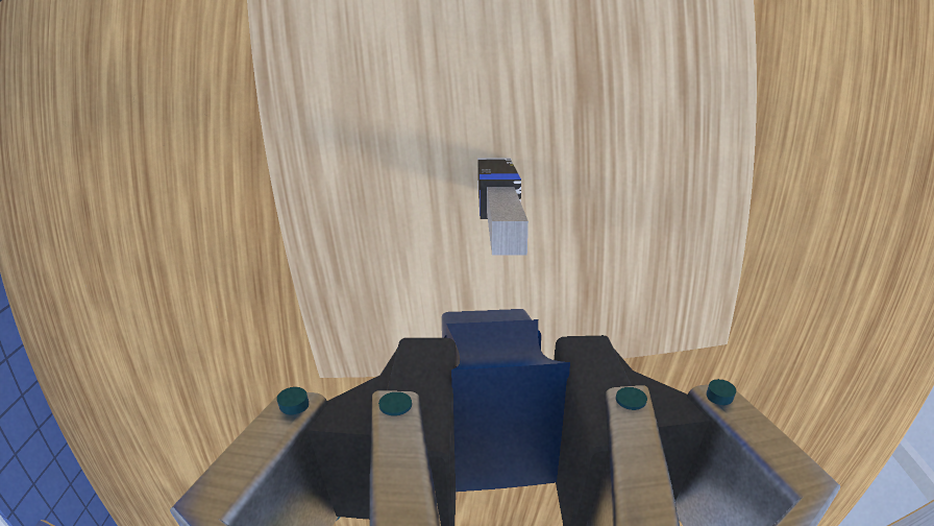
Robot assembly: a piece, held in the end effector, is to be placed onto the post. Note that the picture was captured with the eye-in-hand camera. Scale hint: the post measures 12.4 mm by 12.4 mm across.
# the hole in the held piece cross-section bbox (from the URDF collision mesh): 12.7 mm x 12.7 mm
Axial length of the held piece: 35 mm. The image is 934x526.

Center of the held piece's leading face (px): (484, 350)
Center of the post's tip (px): (509, 238)
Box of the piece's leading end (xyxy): [441, 308, 526, 389]
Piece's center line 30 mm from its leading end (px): (505, 416)
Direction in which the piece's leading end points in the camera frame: [-0.09, -0.21, 0.97]
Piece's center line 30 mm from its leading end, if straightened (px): (488, 442)
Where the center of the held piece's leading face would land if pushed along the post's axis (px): (480, 256)
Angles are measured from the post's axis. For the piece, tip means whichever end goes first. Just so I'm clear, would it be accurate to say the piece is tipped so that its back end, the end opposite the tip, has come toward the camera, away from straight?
Yes
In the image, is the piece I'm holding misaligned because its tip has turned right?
No
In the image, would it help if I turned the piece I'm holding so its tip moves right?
Yes
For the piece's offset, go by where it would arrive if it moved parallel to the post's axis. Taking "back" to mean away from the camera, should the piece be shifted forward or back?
forward
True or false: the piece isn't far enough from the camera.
False
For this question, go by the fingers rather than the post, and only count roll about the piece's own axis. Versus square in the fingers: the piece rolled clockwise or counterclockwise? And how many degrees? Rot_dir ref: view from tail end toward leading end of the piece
Counterclockwise, 1 degree
